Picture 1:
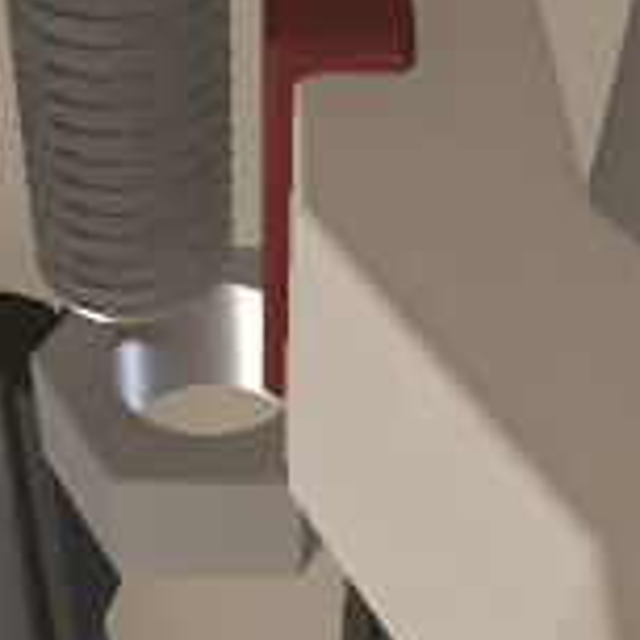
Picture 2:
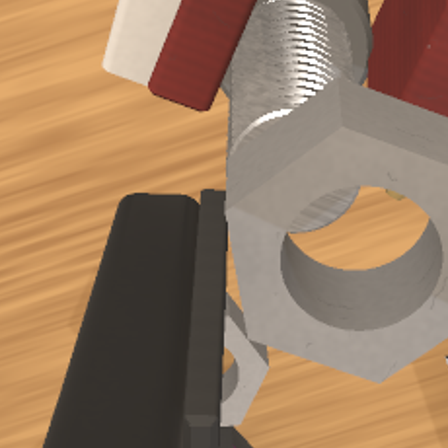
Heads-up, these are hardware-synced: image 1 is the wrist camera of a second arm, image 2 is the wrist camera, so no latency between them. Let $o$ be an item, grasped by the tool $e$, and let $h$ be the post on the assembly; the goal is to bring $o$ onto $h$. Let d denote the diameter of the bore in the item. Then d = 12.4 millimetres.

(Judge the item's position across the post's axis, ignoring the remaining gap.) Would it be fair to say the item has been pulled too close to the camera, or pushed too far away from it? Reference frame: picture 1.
pulled
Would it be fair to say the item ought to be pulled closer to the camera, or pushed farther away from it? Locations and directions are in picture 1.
pushed
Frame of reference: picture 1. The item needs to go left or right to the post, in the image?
Left
